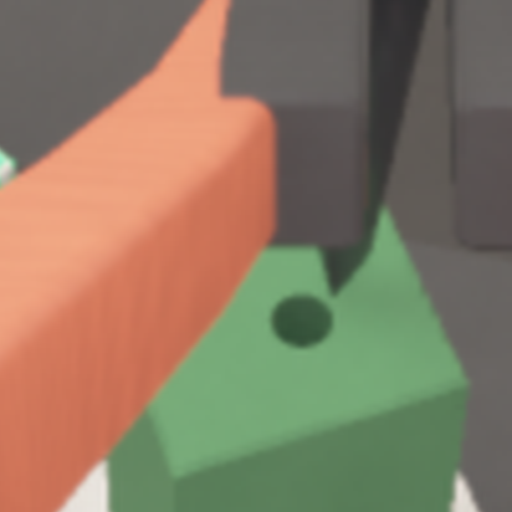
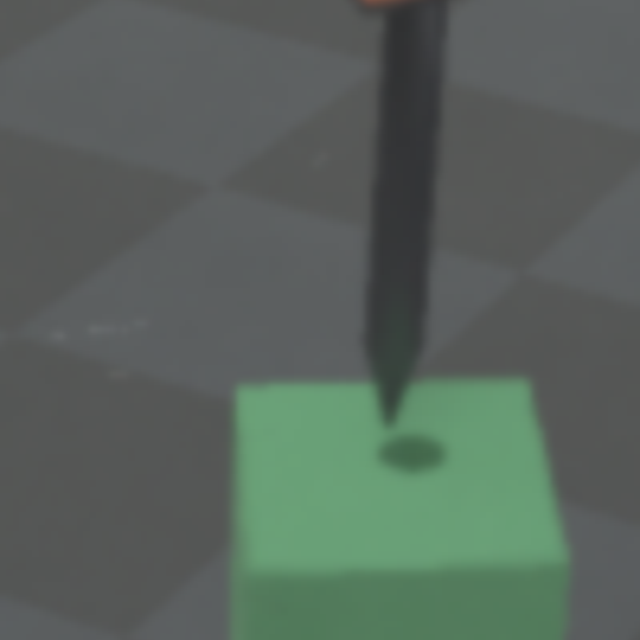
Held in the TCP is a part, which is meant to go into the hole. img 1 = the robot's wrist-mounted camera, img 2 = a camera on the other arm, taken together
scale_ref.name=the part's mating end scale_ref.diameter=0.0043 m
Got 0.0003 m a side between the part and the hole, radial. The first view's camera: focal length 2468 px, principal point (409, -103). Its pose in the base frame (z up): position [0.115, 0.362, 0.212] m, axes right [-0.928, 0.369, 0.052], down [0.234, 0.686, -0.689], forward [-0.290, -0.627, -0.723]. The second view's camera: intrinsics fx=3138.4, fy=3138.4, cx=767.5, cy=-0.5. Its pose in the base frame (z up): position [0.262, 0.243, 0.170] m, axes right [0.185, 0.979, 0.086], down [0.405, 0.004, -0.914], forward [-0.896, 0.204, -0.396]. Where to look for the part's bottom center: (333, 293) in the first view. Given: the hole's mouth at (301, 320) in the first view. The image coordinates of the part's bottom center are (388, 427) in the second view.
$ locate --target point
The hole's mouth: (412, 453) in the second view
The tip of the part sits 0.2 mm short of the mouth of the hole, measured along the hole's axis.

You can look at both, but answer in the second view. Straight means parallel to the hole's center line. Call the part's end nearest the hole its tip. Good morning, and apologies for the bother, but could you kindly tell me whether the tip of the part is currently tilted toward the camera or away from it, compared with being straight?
Toward

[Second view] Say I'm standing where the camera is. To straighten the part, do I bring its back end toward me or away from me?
Toward

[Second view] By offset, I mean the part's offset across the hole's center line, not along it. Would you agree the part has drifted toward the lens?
No

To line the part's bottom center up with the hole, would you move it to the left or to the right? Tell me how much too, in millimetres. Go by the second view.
right, 1.7 mm
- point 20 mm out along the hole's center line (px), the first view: (307, 159)
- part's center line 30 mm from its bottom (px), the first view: (389, 40)
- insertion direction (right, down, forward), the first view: [-0.05, 0.69, 0.72]
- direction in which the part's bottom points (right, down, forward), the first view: [-0.15, 0.69, 0.71]
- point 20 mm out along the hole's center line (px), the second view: (424, 195)
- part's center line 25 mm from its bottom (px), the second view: (410, 91)
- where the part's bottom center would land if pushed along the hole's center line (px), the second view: (388, 430)
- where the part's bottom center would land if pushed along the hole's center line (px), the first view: (333, 294)

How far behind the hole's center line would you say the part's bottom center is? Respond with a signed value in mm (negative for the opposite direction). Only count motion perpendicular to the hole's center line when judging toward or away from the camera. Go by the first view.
2.5

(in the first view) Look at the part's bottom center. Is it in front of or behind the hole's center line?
behind
